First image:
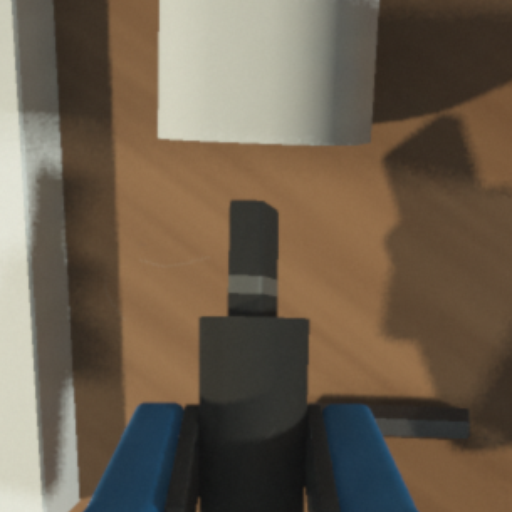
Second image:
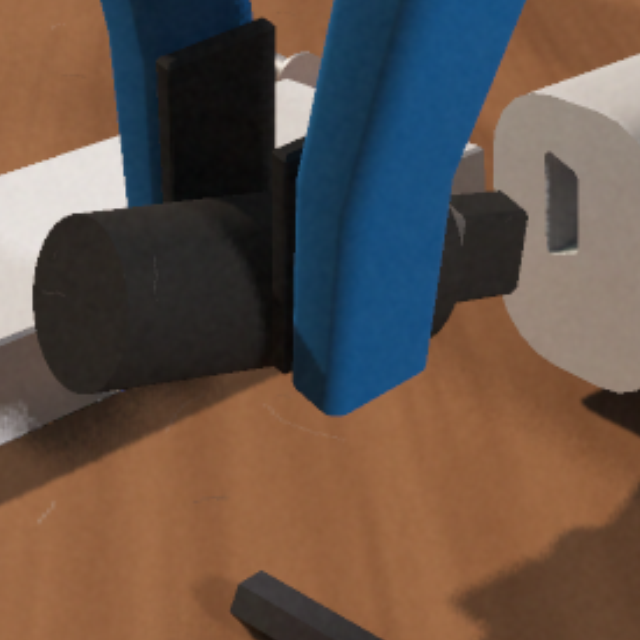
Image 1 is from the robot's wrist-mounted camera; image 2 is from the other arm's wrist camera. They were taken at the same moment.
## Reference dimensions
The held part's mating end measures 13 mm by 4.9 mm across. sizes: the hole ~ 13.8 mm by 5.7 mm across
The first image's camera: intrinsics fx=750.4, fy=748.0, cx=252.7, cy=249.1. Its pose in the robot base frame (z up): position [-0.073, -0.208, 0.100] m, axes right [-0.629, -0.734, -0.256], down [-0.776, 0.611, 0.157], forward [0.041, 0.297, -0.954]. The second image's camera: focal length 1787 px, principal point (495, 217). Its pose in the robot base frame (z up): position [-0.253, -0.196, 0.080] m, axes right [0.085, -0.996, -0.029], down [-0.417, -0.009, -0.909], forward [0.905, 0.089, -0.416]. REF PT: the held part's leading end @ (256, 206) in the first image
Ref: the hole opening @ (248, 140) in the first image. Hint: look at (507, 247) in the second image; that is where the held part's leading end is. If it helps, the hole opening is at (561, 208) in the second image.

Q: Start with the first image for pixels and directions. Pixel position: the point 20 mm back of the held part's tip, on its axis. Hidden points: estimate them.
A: (254, 337)
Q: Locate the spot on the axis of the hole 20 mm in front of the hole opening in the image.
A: (244, 270)
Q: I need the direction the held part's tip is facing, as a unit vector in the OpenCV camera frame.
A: [0.02, -0.99, 0.11]
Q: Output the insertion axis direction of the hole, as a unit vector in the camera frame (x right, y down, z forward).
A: [0.03, -0.98, -0.17]
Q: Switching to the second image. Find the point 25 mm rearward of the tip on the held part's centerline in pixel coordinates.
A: (356, 267)
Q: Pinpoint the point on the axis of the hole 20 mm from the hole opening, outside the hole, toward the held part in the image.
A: (437, 259)
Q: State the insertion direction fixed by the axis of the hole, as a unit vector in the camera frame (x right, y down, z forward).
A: [0.74, -0.30, 0.61]
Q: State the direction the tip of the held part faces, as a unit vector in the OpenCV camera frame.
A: [0.66, -0.07, 0.75]
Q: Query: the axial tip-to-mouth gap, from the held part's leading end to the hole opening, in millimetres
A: 10.1
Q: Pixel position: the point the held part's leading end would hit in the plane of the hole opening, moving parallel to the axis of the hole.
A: (568, 221)
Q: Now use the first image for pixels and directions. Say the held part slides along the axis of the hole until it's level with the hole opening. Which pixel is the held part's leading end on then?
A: (258, 140)
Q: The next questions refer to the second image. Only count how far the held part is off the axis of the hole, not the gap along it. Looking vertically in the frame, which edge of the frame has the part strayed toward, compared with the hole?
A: The bottom edge
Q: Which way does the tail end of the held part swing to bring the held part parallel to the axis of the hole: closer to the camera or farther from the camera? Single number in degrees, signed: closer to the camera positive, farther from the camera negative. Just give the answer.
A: -13
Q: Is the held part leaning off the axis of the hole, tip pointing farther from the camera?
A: yes
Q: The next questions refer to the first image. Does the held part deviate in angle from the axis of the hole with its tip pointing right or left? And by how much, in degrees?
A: 1° left
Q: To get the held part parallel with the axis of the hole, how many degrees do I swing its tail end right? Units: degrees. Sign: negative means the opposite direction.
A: -1
